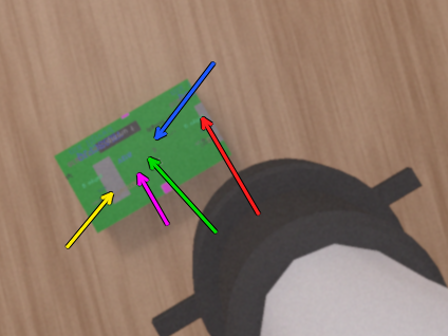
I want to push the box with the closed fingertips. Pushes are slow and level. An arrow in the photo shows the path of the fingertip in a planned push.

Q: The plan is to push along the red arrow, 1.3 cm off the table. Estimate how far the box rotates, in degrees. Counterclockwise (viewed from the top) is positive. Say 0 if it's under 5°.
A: 30
